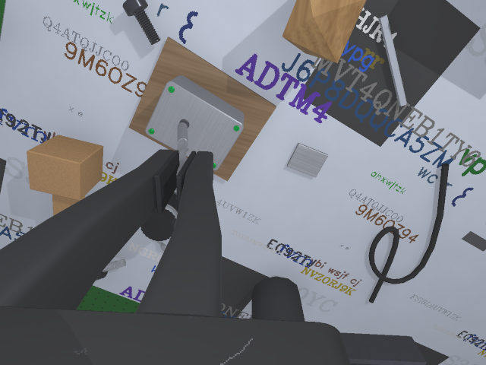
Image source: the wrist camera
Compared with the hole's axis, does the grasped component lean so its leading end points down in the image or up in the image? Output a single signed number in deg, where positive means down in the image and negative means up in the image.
-1

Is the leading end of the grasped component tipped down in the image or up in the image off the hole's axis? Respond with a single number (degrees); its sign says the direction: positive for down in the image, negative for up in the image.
-1

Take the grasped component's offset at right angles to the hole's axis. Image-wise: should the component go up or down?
Down

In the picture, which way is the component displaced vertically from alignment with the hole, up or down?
Up

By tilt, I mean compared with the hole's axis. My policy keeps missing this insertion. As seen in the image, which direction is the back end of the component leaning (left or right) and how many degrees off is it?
Right, 12 degrees
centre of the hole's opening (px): (184, 124)
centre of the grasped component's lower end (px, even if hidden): (182, 126)
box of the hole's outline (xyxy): [179, 119, 189, 129]
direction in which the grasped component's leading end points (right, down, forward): [-0.19, -0.46, 0.86]
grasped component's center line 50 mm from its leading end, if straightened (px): (165, 149)
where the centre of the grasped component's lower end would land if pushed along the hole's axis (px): (186, 120)
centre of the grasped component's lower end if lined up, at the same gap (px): (179, 130)
